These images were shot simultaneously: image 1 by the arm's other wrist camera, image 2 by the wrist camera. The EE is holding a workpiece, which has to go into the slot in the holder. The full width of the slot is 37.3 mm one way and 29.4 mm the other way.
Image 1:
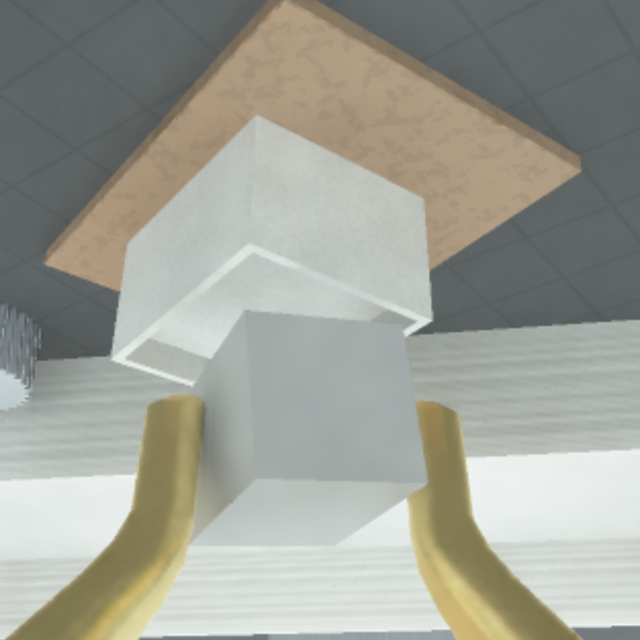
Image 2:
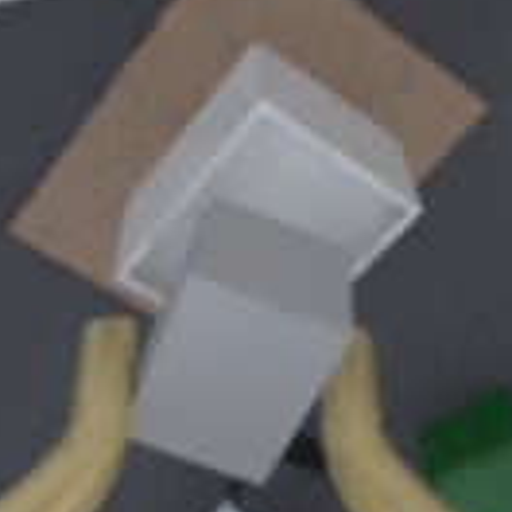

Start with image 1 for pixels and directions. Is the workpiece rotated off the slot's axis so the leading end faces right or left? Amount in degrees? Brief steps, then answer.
Leading end at (286, 364)
20 mm back along its center line: (298, 500)
If it were straight, that would be at (282, 497)
The difference has a component of 16.2 px right
At about 7.48 px/mm, that's 16.2 / 7.48 = 2.2 mm
Its tail end leans asin(2.2 / 20) = 6° that way, so its leading end points left
Answer: left, 6 degrees

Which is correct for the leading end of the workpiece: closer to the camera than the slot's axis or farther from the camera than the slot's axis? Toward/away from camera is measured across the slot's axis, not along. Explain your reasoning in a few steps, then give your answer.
Image 1: leading end at (286, 364), slot at (265, 341)
Image 2: leading end at (243, 299), slot at (265, 245)
Let g be the gap along the axis, d the offset away from image 1's camera, and s the offset to the right in image 1
s ≈ 3.3 mm
In image 1 it looks 3.3 mm out along the axis: 0.87 g + 0.5 d - 0.01 s = 3.3
In image 2 it looks 8.2 mm out along the axis: 0.58 g - 0.81 d - 0.1 s = 8.2
Solving: g = 7.0 mm, d = -5.5 mm
Answer: closer

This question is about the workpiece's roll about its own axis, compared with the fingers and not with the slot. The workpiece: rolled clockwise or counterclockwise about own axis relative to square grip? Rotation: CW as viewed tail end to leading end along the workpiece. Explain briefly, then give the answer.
Across its leading end, its midline runs from (210, 359) to (357, 370)
Square in the fingers, that would run from (207, 370) to (363, 359)
So it's rolled about 19° clockwise
Answer: clockwise

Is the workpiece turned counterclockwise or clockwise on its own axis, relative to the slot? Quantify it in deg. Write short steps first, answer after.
Across its leading end, its midline runs from (210, 359) to (357, 370)
Matched to the slot, that would run from (219, 350) to (347, 377)
So it's rolled about 15° counterclockwise
Answer: counterclockwise, 15 degrees

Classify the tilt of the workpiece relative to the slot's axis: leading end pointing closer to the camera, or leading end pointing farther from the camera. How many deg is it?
closer, 4 degrees
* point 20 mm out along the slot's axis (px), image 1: (259, 463)
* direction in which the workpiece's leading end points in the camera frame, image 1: [-0.09, -0.87, 0.49]
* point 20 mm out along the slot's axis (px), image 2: (270, 326)
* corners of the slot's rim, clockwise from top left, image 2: (263, 112), (409, 212), (266, 355), (125, 276)
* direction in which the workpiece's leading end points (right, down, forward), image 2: [0.11, -0.46, 0.88]
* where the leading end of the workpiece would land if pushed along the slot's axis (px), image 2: (242, 272)
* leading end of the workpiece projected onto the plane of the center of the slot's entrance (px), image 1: (287, 323)
